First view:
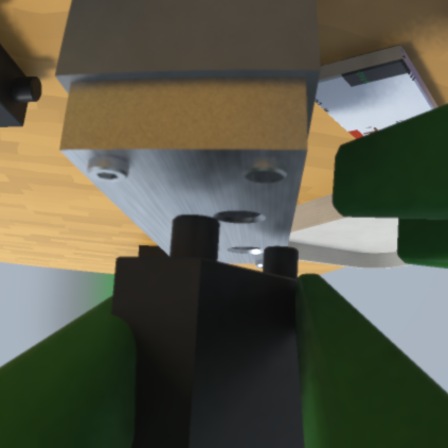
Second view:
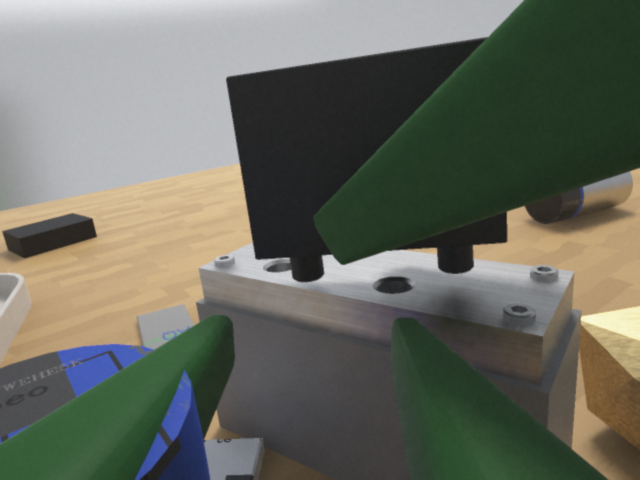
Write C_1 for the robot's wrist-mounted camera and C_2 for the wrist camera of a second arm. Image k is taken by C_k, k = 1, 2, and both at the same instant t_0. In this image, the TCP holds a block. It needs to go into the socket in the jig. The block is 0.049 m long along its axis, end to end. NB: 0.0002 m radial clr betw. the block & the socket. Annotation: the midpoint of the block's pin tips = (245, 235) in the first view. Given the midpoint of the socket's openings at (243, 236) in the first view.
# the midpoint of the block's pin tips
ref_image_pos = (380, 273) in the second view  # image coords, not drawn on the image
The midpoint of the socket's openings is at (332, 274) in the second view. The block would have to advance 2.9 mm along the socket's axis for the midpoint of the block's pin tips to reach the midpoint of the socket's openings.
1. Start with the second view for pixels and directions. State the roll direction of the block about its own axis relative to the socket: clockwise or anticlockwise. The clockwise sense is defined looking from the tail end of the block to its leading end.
Anticlockwise

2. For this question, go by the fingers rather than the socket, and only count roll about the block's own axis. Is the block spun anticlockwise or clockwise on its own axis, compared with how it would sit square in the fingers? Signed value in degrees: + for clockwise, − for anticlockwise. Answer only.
-25.4

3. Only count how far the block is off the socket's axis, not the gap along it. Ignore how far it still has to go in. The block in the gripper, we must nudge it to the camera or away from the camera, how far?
Away from the camera, 8.8 mm.

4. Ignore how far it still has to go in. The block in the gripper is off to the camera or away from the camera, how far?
To the camera, 8.8 mm.

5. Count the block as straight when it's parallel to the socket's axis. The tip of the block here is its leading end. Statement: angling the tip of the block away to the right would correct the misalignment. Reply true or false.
false

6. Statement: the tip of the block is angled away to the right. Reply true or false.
true

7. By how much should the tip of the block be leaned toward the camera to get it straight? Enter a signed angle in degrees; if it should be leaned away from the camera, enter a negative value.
-3.2°

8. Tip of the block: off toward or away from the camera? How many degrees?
Toward, 3.2°

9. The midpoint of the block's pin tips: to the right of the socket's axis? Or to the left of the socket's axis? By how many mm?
Right, 11.7 mm
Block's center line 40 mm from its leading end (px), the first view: (233, 437)
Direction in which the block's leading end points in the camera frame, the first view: [0.06, -0.97, 0.24]
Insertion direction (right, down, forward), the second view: [0.10, 0.95, 0.31]
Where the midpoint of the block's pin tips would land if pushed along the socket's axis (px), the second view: (380, 284)
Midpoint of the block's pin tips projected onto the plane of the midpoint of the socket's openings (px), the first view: (245, 221)

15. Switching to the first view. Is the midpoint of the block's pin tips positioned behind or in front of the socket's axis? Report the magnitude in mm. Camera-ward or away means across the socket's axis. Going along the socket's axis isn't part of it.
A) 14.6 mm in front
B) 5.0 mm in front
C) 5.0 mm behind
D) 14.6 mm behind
A

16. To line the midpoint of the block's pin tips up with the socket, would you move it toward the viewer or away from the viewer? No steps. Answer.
Away
